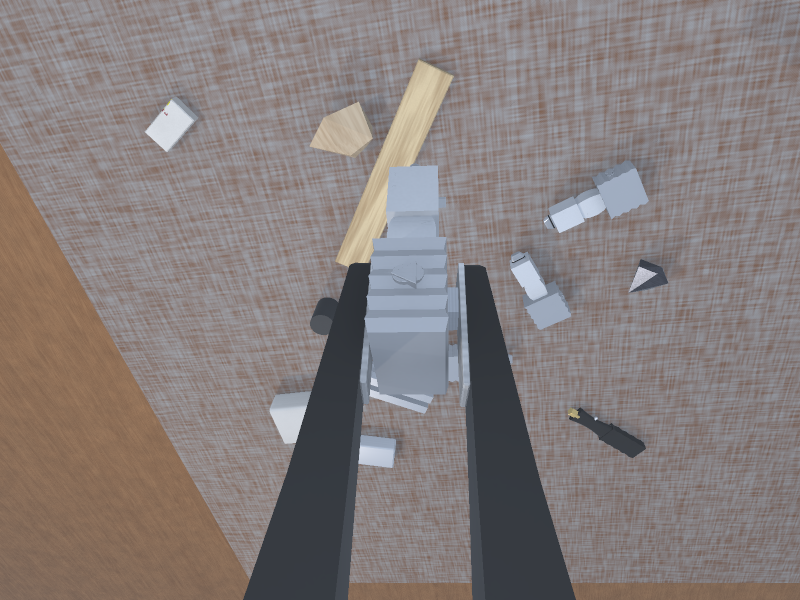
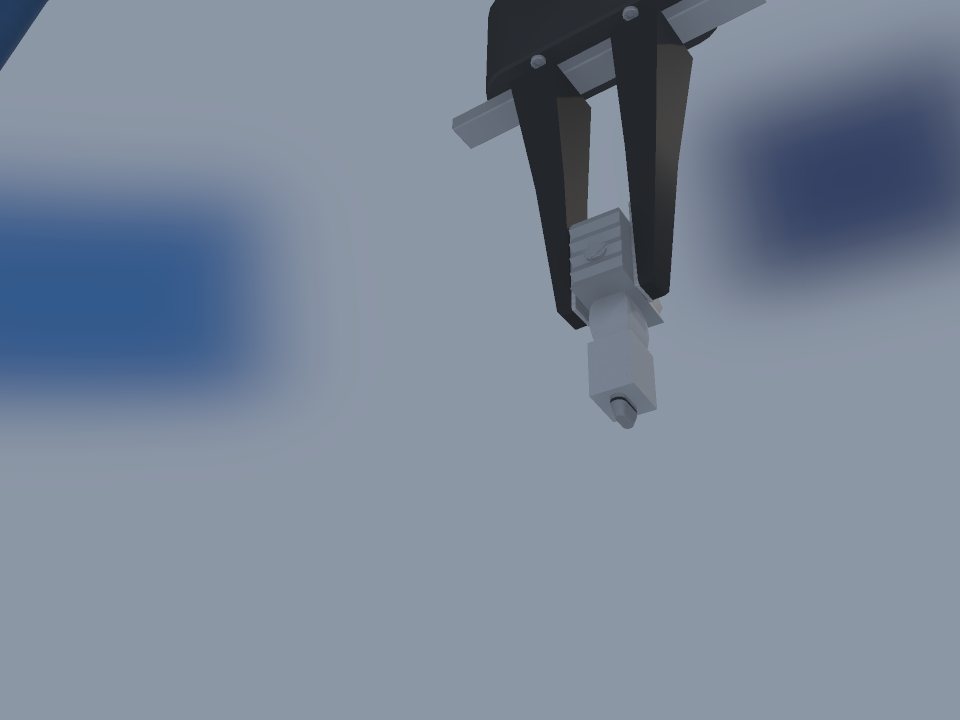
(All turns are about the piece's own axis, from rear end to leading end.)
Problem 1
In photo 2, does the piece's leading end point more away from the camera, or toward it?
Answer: toward

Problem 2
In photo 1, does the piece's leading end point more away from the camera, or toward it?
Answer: away

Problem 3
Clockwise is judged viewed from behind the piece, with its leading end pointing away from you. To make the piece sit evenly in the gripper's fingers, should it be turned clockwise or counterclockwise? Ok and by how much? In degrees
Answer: clockwise, 3°

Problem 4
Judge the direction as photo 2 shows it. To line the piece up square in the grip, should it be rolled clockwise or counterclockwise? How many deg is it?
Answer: counterclockwise, 3°

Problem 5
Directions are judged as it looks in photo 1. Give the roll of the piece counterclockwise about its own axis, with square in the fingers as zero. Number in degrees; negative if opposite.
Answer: 3
